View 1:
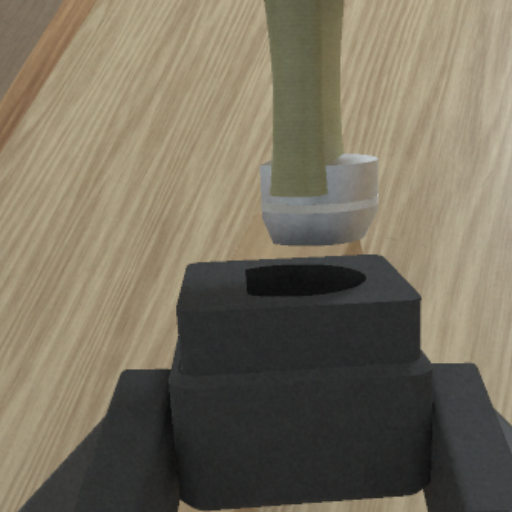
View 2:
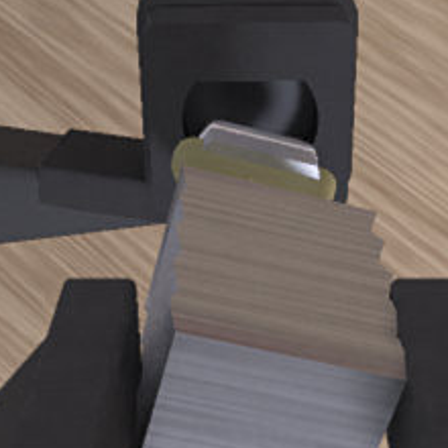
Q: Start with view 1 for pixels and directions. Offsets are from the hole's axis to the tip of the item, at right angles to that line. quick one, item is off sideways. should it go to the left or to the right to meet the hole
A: to the left

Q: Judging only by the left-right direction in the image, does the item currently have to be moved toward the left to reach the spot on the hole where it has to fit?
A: Yes
